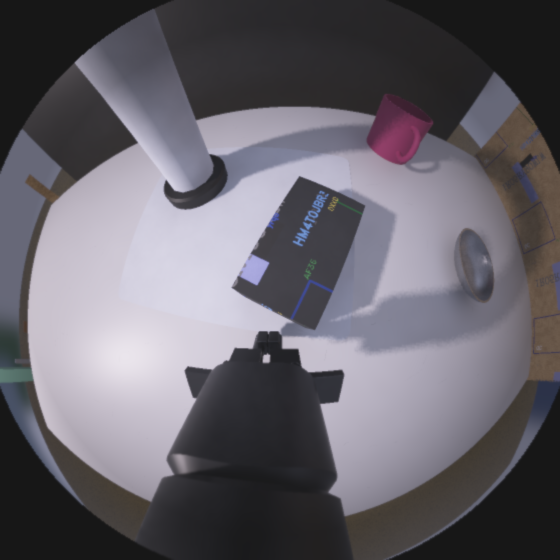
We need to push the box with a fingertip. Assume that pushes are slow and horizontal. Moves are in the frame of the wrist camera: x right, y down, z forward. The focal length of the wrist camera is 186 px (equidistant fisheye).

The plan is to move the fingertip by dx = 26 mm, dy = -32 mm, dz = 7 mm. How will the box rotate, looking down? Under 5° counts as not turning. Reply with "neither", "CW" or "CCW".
CCW

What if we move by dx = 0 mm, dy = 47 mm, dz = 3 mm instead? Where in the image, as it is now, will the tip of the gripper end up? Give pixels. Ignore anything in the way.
(269, 381)
